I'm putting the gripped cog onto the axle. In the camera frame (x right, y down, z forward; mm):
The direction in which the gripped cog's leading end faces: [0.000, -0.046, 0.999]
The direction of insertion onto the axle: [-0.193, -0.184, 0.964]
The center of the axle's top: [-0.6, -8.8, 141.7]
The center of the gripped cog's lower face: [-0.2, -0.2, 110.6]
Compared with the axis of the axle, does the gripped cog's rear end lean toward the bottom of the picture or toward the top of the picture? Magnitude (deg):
up, 8.1°
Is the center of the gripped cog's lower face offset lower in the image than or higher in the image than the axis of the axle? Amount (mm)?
lower, 2.7 mm
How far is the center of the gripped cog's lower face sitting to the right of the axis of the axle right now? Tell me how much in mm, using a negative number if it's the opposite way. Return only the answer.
-5.9
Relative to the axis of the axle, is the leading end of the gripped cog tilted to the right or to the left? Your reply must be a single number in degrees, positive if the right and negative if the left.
11.0
